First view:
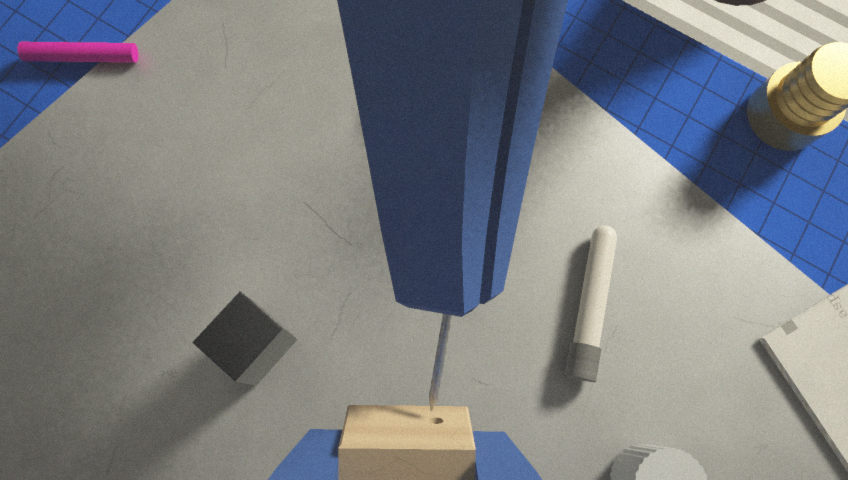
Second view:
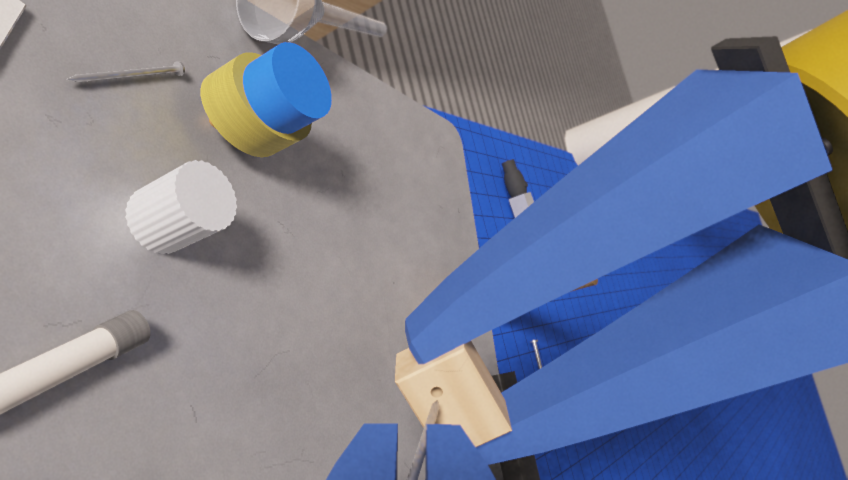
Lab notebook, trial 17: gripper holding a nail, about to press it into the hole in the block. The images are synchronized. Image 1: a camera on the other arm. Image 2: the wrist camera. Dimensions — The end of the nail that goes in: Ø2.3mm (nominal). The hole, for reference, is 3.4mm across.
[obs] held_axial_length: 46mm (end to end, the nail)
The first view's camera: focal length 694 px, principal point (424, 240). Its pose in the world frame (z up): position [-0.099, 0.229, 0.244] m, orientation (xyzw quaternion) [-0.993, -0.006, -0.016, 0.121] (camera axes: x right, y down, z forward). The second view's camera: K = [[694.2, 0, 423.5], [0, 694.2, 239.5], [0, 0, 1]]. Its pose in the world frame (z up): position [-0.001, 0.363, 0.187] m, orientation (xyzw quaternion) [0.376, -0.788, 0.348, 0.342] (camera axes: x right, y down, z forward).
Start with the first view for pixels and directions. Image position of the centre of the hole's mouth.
(436, 420)
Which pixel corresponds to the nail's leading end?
(431, 411)
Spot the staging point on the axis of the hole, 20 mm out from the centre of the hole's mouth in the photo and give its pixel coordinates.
(438, 338)
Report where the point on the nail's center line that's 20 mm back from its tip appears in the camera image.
(445, 327)
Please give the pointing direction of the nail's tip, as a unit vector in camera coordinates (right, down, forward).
[-0.16, 0.98, 0.06]
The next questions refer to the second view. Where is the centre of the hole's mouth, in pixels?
(436, 392)
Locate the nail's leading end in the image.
(437, 400)
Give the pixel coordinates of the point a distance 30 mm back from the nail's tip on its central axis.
(418, 459)
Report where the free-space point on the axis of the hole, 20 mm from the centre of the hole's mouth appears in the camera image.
(438, 434)
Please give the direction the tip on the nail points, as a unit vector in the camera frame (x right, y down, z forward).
[0.17, -0.24, 0.96]
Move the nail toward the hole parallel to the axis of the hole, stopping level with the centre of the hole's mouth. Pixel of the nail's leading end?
(437, 396)
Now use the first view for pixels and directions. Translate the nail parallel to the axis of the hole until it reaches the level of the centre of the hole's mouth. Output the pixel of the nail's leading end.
(430, 419)
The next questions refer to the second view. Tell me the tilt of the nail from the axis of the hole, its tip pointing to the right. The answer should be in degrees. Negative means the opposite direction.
10
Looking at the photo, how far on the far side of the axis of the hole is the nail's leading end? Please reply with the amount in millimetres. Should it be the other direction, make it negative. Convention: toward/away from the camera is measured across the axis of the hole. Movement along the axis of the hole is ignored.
1.3
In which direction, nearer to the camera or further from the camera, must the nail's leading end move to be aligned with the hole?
nearer
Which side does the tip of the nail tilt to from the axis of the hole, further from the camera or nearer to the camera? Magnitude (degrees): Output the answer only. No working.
further, 5 deg
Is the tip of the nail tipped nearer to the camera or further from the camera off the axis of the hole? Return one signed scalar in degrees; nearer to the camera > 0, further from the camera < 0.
-5
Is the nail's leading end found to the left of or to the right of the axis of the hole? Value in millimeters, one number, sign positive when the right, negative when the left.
0.1
